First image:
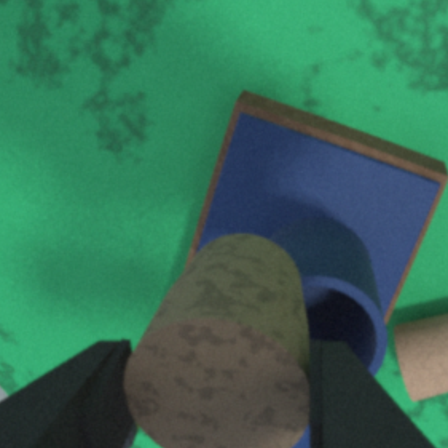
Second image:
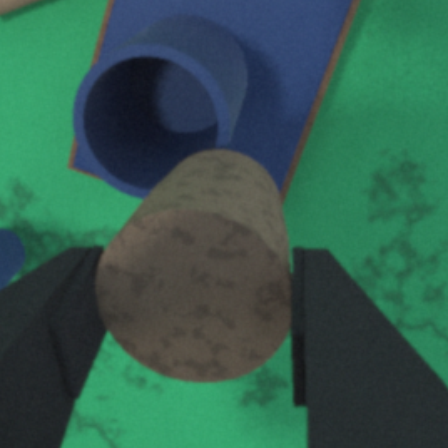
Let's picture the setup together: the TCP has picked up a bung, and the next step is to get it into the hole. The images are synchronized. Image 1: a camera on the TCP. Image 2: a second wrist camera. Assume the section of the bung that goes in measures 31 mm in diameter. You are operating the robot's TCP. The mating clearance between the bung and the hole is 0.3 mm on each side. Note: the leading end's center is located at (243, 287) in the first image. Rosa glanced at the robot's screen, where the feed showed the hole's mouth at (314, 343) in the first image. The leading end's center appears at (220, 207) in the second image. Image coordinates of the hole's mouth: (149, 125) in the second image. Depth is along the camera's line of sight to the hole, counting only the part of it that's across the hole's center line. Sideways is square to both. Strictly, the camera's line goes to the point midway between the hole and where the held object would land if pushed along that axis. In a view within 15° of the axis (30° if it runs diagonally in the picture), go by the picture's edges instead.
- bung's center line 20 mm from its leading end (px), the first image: (232, 332)
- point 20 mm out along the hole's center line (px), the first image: (313, 387)
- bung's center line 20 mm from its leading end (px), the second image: (209, 245)
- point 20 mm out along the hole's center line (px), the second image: (126, 156)
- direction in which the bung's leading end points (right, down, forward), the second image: [-0.05, -0.27, 0.96]
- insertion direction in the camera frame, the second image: [-0.04, -0.33, 0.94]
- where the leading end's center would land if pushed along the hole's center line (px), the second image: (223, 197)
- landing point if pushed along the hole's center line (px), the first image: (246, 278)
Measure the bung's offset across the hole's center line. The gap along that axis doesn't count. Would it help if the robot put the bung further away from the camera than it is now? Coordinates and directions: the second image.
No
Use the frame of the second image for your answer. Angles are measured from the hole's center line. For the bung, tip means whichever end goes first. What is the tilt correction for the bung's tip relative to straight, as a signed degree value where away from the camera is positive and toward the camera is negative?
-3°
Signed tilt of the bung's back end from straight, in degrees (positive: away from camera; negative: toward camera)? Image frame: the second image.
-3°
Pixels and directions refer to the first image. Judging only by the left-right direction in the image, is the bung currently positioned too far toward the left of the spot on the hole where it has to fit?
Yes
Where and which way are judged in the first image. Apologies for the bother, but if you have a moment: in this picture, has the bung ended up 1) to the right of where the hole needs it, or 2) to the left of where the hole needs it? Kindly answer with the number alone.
2
